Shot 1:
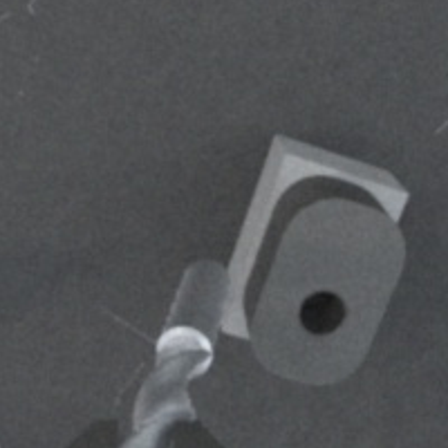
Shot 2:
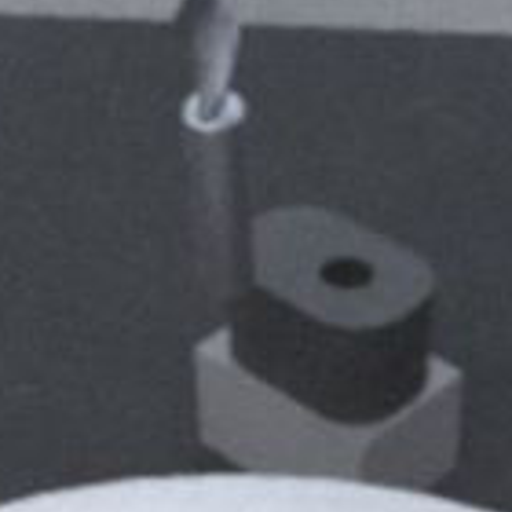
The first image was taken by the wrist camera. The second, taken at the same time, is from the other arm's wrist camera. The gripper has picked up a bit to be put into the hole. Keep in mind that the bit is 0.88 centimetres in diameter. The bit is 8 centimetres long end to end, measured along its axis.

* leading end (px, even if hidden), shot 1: (207, 280)
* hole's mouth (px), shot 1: (322, 314)
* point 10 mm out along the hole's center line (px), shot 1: (329, 331)
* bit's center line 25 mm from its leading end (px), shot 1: (191, 330)
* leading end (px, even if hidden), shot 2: (229, 282)
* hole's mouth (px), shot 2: (347, 271)
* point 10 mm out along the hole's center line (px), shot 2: (348, 222)
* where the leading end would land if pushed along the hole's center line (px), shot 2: (232, 334)
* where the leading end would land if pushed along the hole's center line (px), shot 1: (205, 264)
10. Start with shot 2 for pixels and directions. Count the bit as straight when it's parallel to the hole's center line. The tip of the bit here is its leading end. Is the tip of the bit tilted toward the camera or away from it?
away
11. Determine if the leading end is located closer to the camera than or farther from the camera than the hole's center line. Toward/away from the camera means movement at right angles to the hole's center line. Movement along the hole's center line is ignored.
closer
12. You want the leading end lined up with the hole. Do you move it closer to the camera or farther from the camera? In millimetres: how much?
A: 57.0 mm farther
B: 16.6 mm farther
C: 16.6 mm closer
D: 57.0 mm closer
B
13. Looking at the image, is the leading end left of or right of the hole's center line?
left
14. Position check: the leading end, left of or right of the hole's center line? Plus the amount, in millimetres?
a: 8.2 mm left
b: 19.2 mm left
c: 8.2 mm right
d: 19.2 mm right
b
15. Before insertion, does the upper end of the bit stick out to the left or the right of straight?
left
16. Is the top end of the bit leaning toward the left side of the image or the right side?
Left side
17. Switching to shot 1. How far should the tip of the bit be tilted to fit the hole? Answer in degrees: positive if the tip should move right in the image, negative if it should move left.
-8°
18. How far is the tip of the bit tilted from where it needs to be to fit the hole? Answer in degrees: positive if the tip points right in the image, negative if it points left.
+8°
